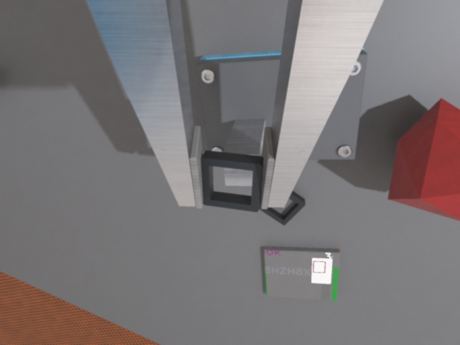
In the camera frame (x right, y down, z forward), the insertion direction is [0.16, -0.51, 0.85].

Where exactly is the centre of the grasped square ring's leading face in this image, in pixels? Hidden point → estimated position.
(233, 177)

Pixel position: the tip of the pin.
(241, 170)

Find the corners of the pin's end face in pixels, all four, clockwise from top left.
(221, 154), (258, 154), (260, 186), (225, 185)

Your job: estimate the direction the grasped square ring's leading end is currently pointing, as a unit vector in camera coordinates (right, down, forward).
[0.19, -0.56, 0.80]

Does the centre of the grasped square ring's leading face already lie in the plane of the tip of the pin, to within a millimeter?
No

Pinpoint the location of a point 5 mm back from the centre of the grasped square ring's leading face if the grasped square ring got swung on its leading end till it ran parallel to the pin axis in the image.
(231, 184)

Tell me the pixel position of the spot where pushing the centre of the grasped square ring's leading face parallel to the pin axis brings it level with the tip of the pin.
(237, 161)

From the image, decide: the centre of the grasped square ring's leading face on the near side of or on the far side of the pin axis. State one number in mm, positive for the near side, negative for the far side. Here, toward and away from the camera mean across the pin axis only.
+3.7

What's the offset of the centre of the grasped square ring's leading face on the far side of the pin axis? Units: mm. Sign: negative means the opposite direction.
-3.7

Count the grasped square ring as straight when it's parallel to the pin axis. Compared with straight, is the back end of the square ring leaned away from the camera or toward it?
Away from the camera

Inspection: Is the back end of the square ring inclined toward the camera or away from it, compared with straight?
The back end is inclined 4° away from the camera.

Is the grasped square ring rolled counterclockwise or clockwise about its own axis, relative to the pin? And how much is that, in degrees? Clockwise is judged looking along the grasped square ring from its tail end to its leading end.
6 deg clockwise

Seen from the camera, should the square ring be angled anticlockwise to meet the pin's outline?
Yes

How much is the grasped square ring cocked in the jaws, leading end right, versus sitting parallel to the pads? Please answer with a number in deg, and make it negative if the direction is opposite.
+10

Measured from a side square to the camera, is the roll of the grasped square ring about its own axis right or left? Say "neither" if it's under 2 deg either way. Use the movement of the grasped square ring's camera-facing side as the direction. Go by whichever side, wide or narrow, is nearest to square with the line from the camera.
Left
